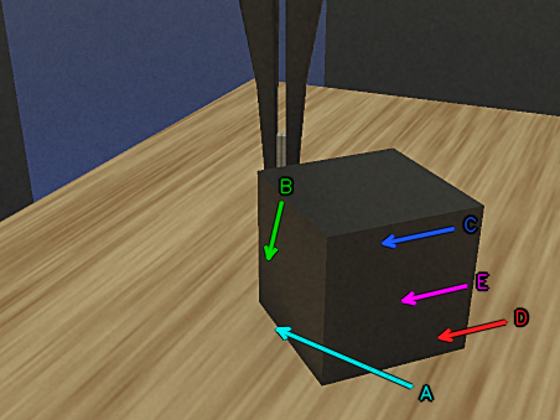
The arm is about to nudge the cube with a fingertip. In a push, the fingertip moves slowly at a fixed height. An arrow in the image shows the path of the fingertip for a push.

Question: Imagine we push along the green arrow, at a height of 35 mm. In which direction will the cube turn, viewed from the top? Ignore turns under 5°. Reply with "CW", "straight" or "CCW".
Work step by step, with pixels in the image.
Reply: The push goes from (281, 202) to (268, 258).
In the image, it goes mostly down.
The center of mass is at (360, 258). Projected to the push's height, it's at (360, 251).
The push's line passes left of the center of mass.
Pushing down, left of the center of mass, turns it counterclockwise.
Answer: CCW
